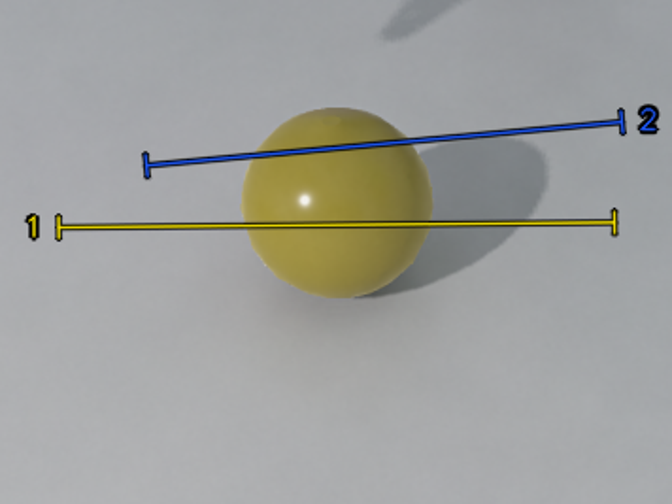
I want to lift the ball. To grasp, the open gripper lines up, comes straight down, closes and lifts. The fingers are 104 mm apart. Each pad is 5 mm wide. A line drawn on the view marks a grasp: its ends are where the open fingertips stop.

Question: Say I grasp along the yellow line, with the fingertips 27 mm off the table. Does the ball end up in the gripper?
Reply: No
